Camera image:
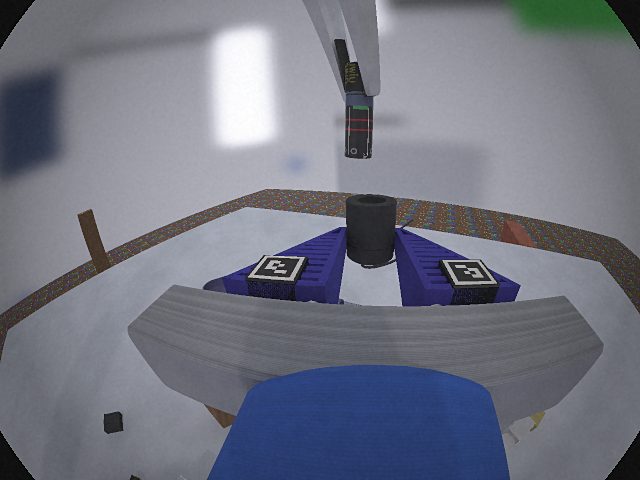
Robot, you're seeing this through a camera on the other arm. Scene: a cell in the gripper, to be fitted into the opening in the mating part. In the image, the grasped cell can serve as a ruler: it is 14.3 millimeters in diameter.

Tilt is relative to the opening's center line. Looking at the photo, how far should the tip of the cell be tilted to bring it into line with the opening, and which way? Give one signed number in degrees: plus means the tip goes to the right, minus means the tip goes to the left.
4°

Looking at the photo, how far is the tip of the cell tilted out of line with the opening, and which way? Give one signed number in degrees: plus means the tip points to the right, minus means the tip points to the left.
-4°

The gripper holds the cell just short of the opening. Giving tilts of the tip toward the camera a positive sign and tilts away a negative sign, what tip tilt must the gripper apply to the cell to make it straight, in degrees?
+5°

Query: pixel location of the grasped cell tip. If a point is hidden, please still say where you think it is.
[358, 157]

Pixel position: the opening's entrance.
[371, 199]

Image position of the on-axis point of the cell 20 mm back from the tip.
[359, 119]

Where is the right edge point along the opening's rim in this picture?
[386, 199]

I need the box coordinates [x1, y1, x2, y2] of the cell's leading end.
[344, 155, 371, 159]

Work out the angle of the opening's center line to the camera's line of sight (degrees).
76°

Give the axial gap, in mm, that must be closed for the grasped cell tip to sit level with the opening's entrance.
23.5 mm

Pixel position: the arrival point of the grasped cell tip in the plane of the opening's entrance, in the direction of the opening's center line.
[359, 199]
